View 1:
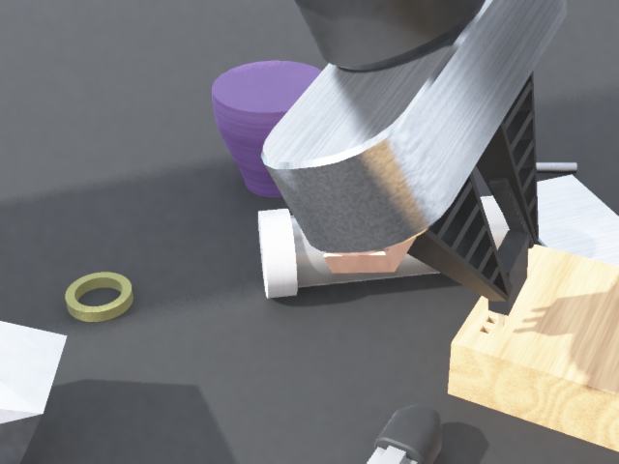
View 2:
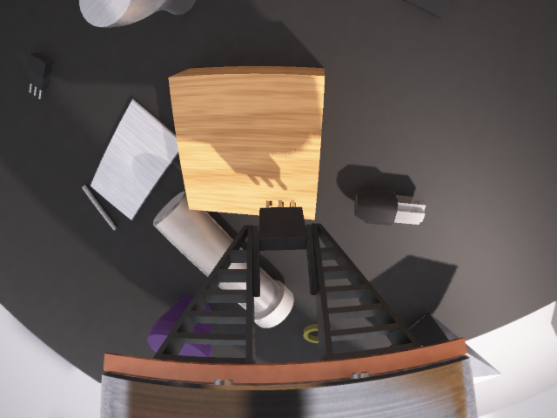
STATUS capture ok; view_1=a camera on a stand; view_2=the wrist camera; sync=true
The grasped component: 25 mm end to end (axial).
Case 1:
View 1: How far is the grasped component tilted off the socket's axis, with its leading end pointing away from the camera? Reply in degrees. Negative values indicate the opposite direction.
+9.4
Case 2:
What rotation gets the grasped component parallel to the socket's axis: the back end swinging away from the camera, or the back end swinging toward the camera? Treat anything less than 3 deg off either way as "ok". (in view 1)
Away
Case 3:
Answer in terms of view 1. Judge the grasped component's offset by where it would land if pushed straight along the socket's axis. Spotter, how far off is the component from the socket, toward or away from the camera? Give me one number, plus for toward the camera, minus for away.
+2 mm
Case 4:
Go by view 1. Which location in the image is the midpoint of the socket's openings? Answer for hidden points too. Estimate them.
[492, 319]
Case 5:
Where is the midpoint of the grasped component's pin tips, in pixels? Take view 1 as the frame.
[507, 312]
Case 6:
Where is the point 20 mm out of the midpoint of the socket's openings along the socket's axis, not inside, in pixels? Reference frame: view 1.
[497, 265]
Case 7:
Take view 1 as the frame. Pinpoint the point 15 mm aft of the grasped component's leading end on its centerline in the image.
[508, 276]
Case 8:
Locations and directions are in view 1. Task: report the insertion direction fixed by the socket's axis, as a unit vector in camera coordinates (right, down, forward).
[0.03, 0.82, 0.57]
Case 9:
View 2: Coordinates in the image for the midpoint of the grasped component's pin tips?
[279, 201]
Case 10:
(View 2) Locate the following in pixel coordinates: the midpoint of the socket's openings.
[280, 204]
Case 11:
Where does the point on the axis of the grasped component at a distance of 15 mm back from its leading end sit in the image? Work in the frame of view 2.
[281, 225]
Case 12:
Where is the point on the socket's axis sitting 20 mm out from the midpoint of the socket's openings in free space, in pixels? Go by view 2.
[273, 234]
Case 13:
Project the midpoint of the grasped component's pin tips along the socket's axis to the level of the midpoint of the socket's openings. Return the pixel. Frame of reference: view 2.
[281, 195]
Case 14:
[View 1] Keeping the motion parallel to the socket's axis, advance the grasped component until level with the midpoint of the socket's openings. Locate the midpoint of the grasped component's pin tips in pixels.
[506, 324]
